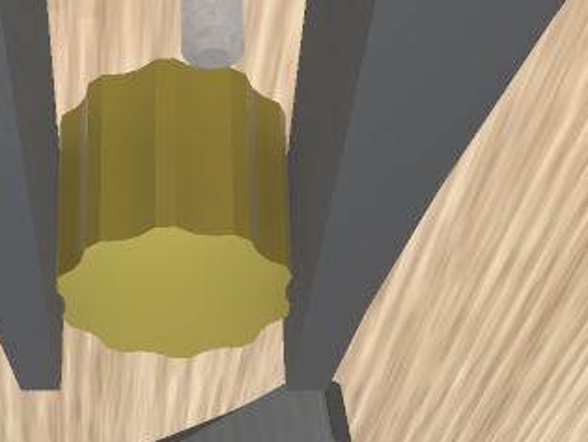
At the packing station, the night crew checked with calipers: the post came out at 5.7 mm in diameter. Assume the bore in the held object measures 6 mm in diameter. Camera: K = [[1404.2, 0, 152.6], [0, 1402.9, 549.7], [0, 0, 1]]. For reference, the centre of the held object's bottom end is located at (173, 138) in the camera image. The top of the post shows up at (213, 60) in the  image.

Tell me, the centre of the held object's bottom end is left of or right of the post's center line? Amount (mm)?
left, 4 mm

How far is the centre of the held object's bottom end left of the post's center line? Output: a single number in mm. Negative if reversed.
4

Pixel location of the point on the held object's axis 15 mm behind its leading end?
(174, 285)

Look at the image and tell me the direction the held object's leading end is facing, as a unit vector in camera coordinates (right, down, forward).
[0.00, -0.93, 0.38]

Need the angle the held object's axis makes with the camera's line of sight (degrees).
52 degrees

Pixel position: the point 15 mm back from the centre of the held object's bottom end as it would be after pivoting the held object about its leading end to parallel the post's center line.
(174, 285)

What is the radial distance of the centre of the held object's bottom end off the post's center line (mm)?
4 mm
